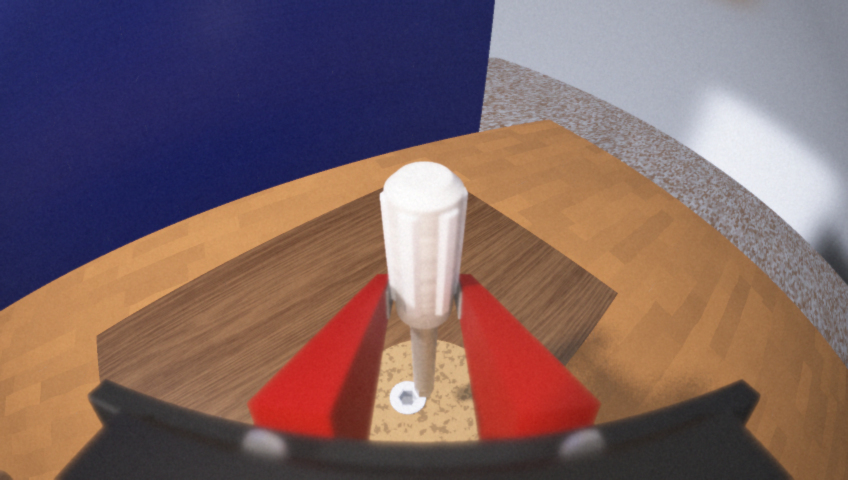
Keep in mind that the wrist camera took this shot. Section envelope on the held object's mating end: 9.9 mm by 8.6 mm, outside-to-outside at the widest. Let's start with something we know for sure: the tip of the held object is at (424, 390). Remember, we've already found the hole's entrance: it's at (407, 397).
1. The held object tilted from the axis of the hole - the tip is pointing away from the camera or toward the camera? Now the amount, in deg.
Toward, 0.4°

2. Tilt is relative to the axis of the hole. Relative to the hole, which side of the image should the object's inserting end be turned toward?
Left

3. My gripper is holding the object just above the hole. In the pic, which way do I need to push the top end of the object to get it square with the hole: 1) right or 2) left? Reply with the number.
1

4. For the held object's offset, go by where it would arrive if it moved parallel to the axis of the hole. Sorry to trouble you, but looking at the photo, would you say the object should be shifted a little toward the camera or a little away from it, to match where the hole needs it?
away

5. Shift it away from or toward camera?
Away

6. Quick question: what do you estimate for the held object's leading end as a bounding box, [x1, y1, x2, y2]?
[416, 383, 431, 396]

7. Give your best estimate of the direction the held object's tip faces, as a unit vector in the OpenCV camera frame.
[0.00, 0.74, 0.68]

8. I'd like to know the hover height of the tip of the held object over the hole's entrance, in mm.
29 mm

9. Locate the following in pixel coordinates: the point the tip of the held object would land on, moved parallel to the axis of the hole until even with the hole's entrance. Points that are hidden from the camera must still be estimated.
(421, 407)
